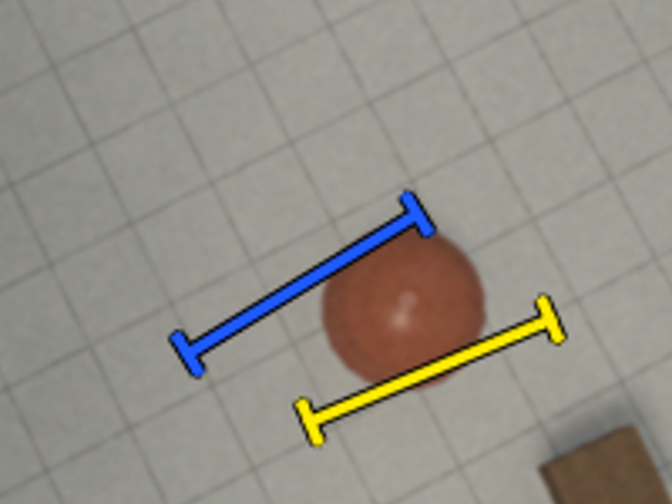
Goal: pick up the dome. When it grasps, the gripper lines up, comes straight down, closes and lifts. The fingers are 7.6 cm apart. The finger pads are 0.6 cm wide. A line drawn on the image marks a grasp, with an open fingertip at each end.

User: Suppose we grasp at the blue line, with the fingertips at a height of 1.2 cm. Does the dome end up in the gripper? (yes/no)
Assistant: no
